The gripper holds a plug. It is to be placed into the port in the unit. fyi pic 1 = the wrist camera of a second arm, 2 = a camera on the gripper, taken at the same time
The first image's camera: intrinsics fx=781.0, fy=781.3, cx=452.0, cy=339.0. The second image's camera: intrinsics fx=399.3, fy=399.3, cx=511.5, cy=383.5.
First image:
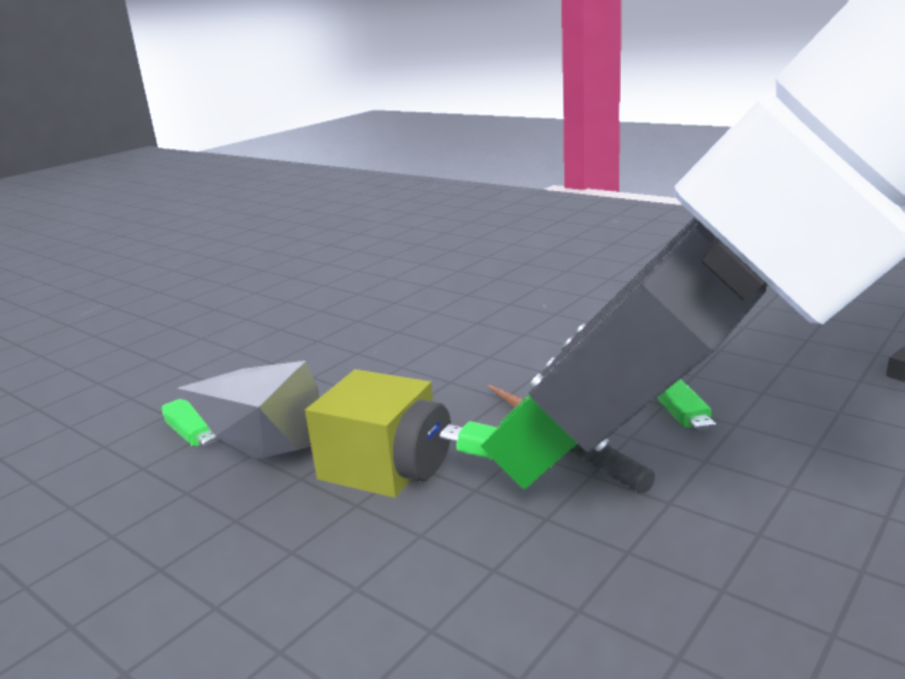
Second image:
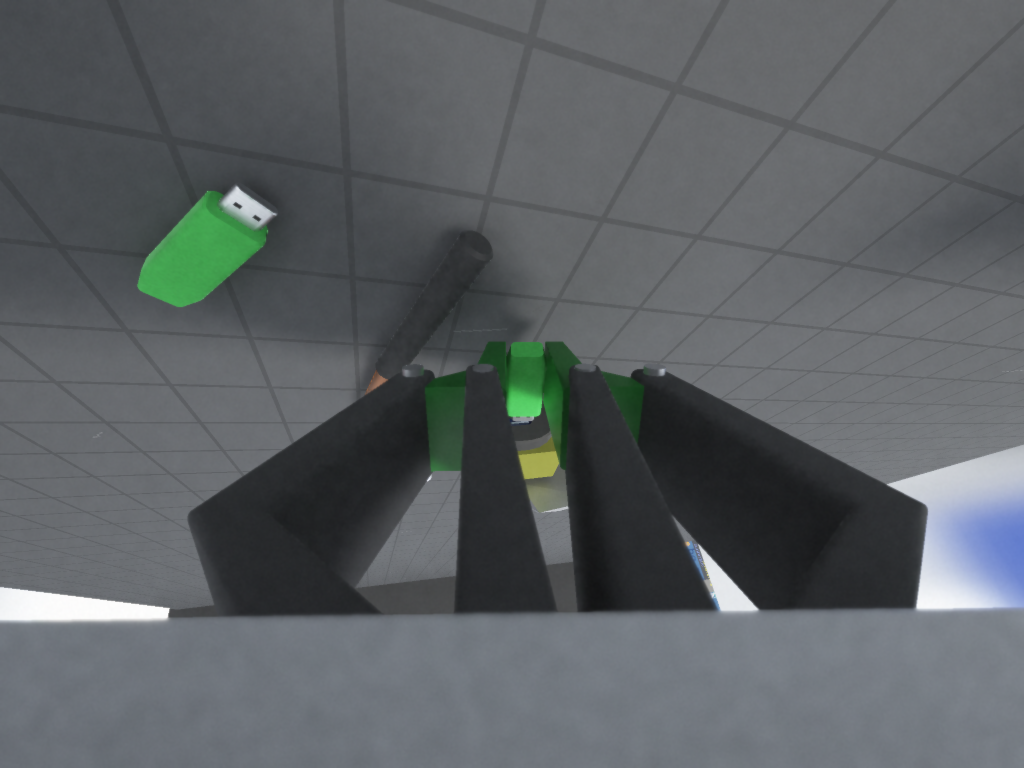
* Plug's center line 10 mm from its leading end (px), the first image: (471, 437)
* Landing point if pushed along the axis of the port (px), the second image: (521, 423)

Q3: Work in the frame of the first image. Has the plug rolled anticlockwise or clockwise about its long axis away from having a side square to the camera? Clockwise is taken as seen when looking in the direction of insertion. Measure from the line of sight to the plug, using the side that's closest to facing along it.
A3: Anticlockwise

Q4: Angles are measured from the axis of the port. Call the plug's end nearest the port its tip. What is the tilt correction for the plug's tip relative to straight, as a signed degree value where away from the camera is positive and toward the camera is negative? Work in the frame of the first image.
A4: +5°

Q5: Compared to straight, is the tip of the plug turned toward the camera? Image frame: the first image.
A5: Yes

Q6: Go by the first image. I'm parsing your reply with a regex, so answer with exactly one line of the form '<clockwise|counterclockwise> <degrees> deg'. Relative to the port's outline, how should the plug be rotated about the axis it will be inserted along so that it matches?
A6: counterclockwise 7 deg

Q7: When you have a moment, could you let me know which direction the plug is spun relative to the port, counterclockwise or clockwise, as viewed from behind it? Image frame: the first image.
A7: Clockwise

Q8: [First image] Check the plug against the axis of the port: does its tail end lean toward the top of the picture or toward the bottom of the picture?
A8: Down

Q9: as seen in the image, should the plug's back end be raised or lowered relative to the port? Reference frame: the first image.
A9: it should be raised.

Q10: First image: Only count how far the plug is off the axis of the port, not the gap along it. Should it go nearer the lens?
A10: No

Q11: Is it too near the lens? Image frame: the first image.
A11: Yes
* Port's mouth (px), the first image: (433, 430)
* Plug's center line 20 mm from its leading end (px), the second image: (524, 387)

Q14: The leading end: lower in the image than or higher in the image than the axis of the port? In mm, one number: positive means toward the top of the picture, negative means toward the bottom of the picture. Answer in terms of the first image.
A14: 0.6
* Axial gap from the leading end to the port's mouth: 4.6 mm
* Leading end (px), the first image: (444, 431)
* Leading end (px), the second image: (522, 418)
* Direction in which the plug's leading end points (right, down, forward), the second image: [-0.01, 0.57, 0.82]
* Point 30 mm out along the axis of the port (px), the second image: (528, 380)
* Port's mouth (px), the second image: (520, 421)
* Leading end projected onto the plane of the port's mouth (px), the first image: (433, 428)
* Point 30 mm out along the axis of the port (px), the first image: (512, 445)

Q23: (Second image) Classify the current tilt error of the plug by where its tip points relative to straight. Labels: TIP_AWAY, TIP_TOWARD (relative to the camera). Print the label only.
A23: TIP_TOWARD

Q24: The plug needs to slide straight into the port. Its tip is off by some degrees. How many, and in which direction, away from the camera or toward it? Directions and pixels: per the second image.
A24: 4 degrees, toward the camera.
